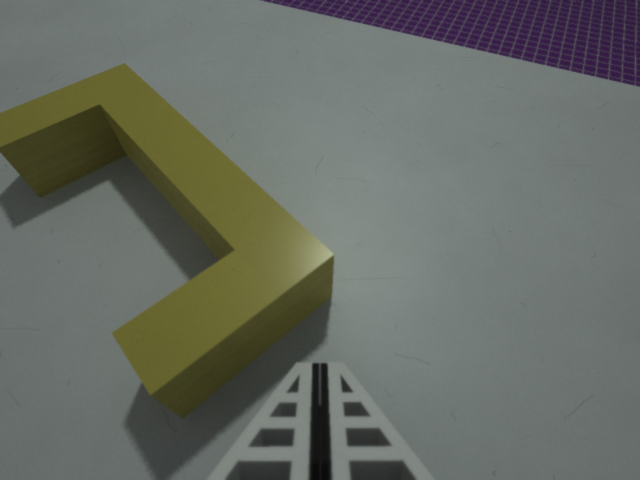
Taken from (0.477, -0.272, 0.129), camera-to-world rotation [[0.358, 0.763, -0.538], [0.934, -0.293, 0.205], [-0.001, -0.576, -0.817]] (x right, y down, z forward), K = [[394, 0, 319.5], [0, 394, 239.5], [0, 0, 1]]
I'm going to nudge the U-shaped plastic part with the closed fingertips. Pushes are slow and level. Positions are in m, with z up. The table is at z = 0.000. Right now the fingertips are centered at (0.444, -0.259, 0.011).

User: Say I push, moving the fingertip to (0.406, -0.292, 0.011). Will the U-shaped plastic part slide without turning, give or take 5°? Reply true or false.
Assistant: false
